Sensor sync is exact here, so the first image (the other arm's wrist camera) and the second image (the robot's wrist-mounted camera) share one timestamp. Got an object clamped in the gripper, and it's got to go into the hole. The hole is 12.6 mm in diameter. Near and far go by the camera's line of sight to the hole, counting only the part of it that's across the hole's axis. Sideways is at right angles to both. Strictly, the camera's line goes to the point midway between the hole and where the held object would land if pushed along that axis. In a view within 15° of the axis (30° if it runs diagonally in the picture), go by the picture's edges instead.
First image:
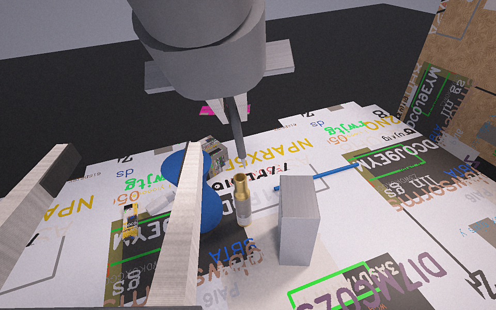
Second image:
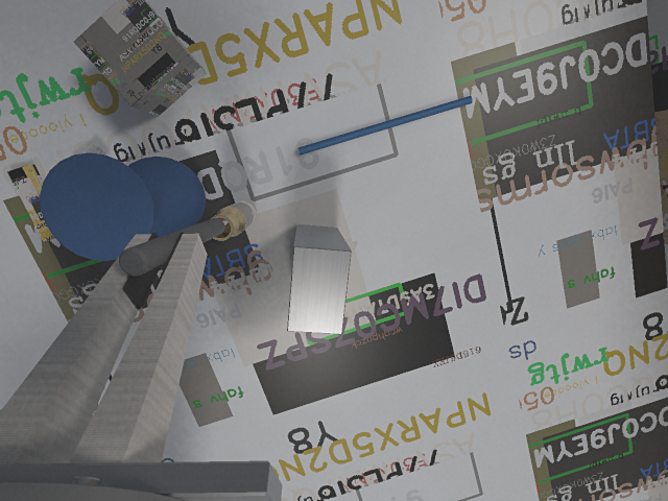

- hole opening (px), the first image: x=239, y=177
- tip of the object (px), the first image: x=244, y=168
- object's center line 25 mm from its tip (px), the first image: x=241, y=152
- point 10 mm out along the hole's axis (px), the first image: x=239, y=171
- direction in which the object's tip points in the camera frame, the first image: [0.14, 0.75, 0.65]
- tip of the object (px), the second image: x=227, y=221
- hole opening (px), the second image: x=220, y=228
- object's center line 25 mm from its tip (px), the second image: x=212, y=228
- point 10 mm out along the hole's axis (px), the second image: x=216, y=230
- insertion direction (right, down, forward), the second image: [-0.08, -0.21, 0.97]
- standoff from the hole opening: 9 mm
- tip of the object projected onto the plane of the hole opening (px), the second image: x=230, y=219
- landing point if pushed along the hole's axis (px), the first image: x=245, y=173
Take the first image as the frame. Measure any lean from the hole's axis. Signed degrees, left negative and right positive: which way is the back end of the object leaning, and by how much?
-5°
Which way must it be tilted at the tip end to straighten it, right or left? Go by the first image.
left
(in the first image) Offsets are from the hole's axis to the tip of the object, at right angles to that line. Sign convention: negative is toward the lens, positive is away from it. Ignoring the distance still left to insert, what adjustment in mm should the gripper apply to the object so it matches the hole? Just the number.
-5
